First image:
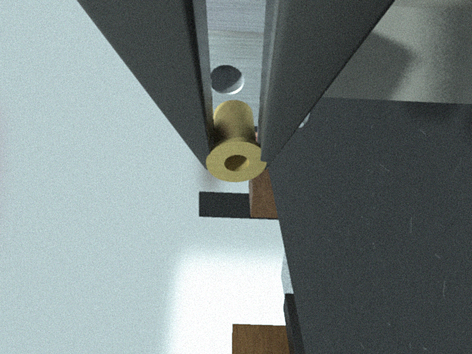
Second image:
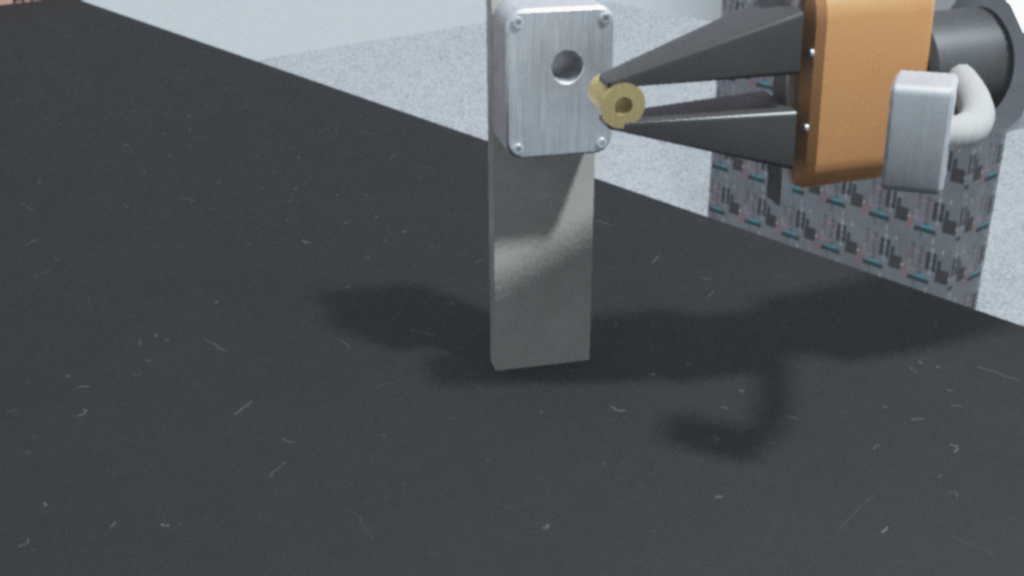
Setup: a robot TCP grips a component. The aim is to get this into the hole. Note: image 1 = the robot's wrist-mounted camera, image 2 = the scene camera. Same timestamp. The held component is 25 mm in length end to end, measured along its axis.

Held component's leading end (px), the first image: (233, 115)
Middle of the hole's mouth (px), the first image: (226, 80)
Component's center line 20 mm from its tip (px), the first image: (235, 153)
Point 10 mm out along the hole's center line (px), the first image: (225, 94)
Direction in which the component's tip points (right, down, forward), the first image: [-0.05, -0.77, 0.64]
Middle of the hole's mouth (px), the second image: (567, 66)
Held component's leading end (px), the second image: (603, 89)
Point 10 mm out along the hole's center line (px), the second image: (573, 71)
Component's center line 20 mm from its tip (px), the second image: (619, 103)
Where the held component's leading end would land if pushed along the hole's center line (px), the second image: (583, 73)
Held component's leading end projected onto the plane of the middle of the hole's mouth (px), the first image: (235, 65)
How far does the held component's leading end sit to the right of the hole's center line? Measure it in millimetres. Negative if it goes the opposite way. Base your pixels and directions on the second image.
+7.9
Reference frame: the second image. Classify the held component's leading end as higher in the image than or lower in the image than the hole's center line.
Lower
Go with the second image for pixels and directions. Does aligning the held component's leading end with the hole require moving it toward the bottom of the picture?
No
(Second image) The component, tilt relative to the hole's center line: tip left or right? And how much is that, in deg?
Left, 4°
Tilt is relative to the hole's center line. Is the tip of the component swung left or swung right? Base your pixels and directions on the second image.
It's swung left.
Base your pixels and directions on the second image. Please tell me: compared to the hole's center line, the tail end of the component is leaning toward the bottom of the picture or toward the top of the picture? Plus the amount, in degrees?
Down, 4°
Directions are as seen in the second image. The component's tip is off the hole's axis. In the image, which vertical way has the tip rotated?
Up
